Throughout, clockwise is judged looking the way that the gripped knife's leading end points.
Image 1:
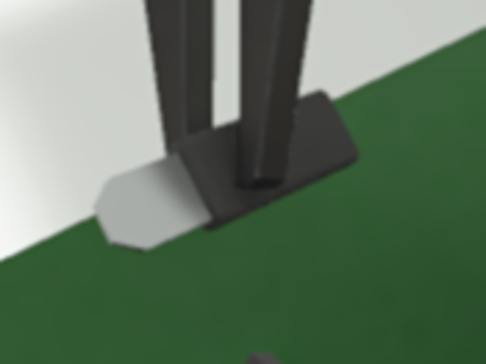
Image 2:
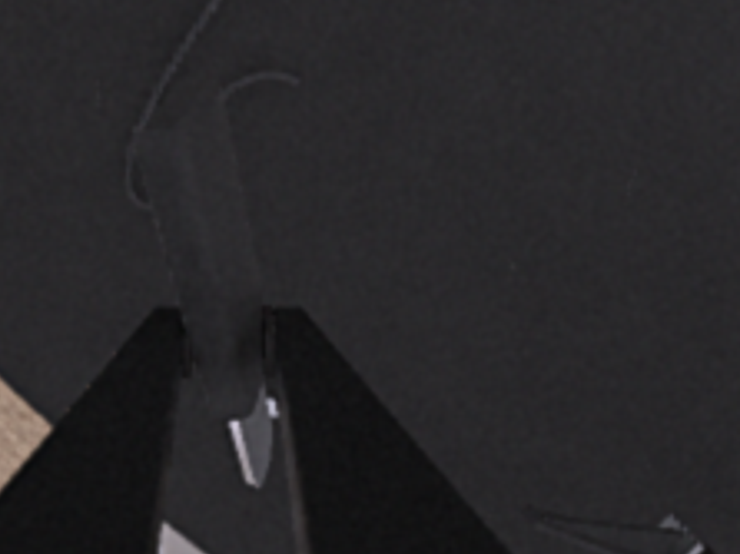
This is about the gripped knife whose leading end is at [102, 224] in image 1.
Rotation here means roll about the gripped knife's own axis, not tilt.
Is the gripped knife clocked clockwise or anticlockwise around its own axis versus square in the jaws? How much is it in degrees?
Clockwise, 16°
